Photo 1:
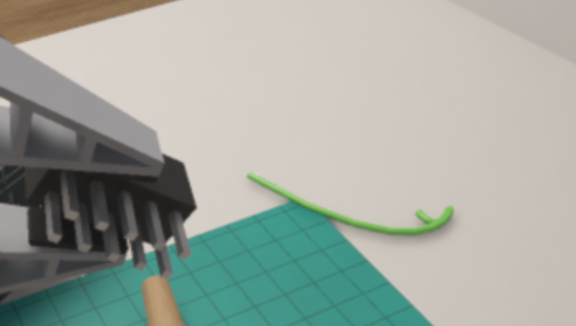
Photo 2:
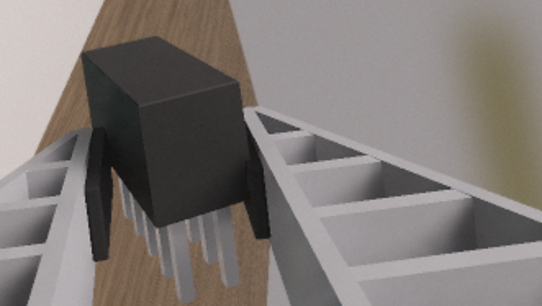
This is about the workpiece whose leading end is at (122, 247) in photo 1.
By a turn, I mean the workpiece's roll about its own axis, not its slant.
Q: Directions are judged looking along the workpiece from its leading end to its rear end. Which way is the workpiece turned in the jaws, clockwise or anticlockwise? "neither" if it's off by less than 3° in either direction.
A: Clockwise
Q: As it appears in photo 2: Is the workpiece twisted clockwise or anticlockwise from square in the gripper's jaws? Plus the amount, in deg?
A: Anticlockwise, 17°
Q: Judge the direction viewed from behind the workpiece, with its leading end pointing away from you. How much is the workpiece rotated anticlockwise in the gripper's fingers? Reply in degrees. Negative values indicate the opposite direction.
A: +17
